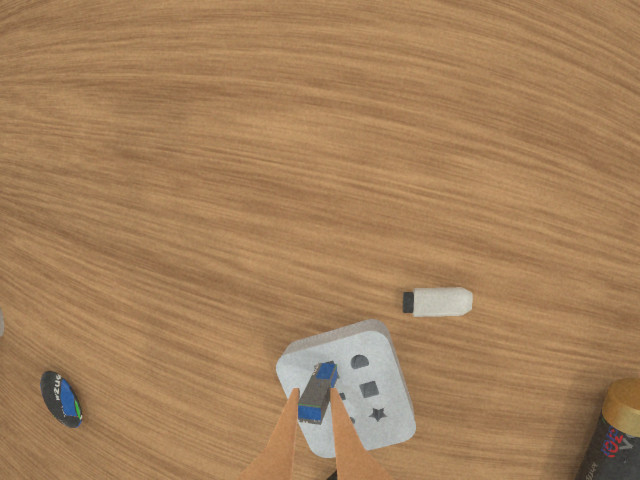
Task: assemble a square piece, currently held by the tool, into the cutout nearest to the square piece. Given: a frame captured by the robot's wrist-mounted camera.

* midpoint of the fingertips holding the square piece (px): [314, 393]
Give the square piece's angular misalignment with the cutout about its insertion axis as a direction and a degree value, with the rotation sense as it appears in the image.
clockwise 20 deg
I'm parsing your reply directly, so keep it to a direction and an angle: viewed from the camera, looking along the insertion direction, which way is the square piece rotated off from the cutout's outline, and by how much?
clockwise 20°
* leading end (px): [327, 371]
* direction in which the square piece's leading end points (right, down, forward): [0.23, -0.13, 0.96]
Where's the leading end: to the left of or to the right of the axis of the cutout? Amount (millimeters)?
0.3 mm right
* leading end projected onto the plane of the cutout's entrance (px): [329, 366]
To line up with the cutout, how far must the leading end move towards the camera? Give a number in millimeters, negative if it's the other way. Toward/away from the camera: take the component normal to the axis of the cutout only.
-4.0
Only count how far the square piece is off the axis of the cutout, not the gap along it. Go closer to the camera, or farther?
Farther.
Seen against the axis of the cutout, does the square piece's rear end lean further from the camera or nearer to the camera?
further
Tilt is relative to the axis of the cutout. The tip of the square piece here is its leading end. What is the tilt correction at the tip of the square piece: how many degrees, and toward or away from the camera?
4° away from the camera
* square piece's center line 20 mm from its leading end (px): [319, 389]
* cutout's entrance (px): [326, 372]
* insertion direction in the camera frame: [0.17, -0.07, 0.98]
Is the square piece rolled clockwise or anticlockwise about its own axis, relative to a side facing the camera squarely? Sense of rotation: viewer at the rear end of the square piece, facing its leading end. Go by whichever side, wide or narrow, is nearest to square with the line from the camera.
anticlockwise
